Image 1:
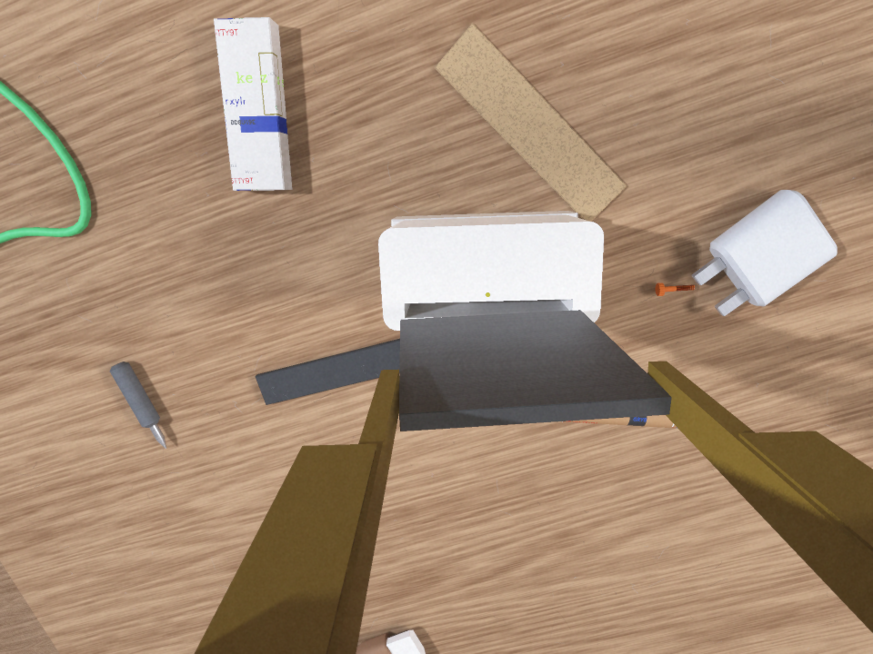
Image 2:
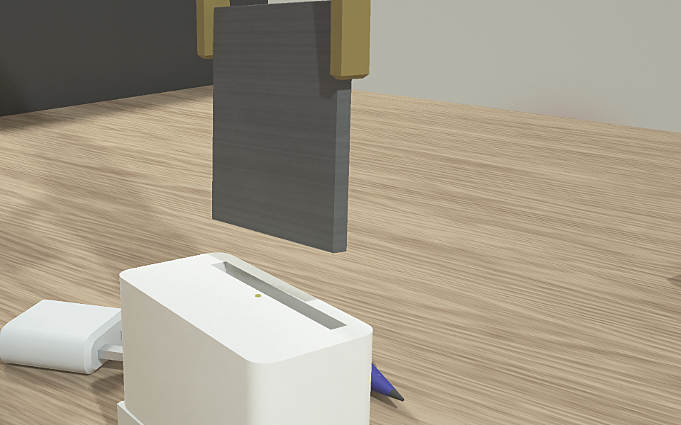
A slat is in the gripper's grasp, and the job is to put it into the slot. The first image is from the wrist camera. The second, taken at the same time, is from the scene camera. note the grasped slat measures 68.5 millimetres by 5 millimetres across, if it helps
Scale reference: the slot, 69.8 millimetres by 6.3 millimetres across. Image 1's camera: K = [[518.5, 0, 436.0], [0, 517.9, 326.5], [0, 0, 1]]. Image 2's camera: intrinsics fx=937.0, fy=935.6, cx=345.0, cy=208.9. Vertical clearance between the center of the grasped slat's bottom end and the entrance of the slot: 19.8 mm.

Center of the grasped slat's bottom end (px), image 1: (491, 320)
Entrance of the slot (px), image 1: (487, 308)
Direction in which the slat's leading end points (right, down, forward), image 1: [-0.06, -0.34, 0.94]
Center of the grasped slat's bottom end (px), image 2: (273, 234)
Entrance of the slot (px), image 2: (273, 292)
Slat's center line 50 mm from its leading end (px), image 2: (276, 75)
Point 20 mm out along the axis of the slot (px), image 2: (273, 233)
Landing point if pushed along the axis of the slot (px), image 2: (273, 292)
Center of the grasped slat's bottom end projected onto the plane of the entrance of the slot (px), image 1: (488, 308)
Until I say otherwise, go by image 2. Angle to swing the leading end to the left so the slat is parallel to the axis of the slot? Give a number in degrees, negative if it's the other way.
-1
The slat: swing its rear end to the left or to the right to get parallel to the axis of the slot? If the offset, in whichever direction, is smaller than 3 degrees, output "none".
none
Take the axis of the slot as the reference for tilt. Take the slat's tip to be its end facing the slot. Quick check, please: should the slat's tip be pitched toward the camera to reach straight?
No
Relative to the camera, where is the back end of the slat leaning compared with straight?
Away from the camera
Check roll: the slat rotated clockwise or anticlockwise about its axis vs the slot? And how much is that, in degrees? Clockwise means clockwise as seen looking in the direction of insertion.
0 degrees
